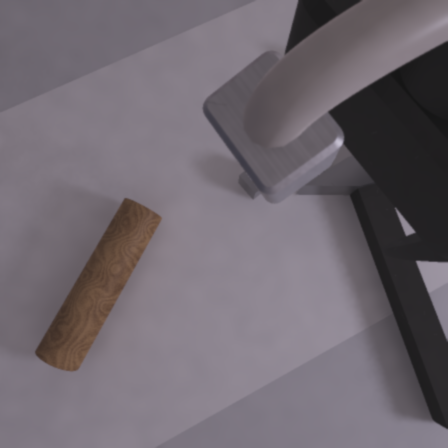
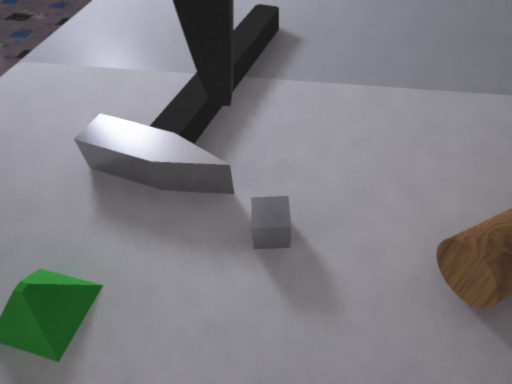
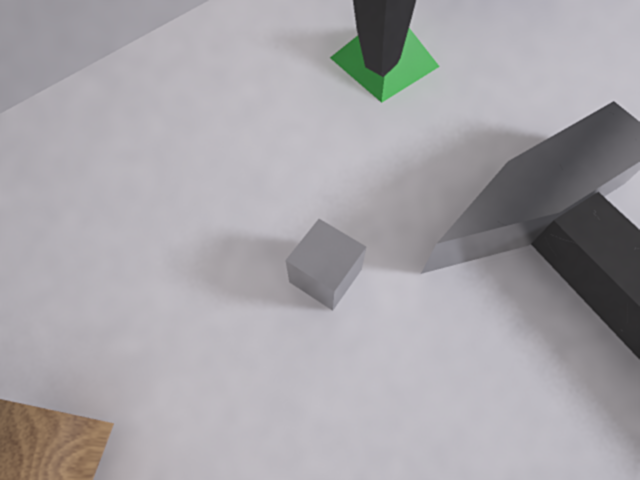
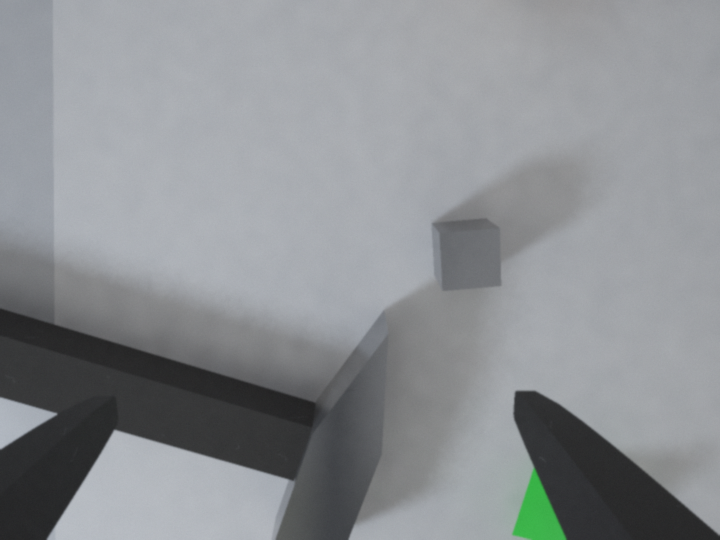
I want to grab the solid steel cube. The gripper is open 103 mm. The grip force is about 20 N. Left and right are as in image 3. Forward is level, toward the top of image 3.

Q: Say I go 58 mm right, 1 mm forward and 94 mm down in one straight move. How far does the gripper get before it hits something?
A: About 83 mm
